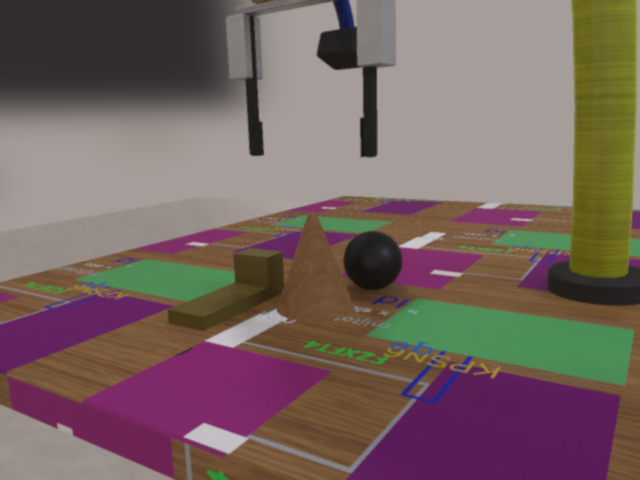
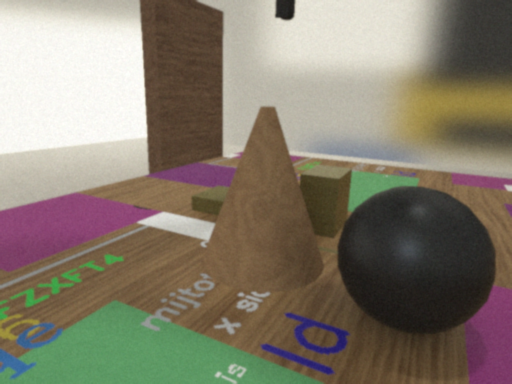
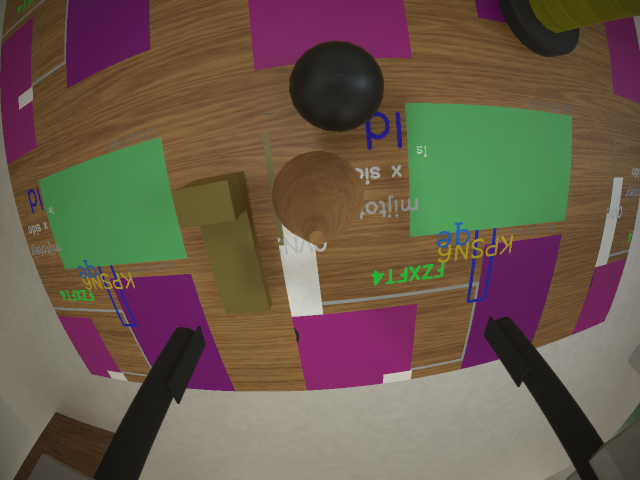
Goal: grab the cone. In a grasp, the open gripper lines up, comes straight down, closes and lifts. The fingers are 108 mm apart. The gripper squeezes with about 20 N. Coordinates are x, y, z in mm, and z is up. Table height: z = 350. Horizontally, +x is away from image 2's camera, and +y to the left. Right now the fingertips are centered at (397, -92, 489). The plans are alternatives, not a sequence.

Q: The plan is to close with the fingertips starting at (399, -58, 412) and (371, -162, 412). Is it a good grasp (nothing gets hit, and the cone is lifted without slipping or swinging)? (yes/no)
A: no

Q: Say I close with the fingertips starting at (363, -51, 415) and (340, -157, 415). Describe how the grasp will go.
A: The fingers miss it, and close on air.

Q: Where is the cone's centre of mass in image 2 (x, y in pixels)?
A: (263, 220)

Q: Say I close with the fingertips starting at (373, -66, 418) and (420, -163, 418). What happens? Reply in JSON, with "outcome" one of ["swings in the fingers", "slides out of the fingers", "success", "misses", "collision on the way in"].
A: {"outcome": "success"}

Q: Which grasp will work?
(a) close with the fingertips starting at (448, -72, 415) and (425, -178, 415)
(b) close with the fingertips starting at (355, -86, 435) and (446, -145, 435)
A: (b)
